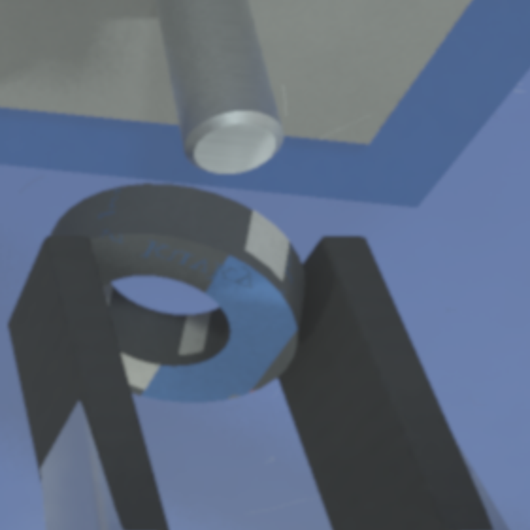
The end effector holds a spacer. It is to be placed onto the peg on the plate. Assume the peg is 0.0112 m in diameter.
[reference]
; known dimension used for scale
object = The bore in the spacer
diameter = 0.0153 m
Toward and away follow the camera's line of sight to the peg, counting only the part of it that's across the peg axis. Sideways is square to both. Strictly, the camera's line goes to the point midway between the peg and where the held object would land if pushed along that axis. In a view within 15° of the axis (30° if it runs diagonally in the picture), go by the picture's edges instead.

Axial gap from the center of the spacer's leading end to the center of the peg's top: 15.0 mm
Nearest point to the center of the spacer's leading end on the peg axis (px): (256, 245)
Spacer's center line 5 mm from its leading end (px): (163, 300)
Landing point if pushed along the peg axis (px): (154, 175)
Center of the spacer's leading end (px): (170, 270)
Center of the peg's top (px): (234, 149)

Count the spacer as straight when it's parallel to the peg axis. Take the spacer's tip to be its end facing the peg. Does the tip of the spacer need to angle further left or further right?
Further left

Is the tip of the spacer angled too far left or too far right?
Too far right

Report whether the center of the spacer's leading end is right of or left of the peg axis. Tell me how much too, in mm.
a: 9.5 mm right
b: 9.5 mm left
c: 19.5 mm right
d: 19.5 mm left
b

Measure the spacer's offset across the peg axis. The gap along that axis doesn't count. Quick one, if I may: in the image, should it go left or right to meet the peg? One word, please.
right
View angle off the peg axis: 49°
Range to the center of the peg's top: 16.8 cm

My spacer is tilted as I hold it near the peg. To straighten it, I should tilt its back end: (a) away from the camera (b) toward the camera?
a

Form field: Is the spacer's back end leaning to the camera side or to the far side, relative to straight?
The back end leans 10° to the camera side.
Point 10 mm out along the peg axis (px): (248, 212)

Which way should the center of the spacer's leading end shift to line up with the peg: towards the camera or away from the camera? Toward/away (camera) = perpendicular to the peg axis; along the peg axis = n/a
Towards

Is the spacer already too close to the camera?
No
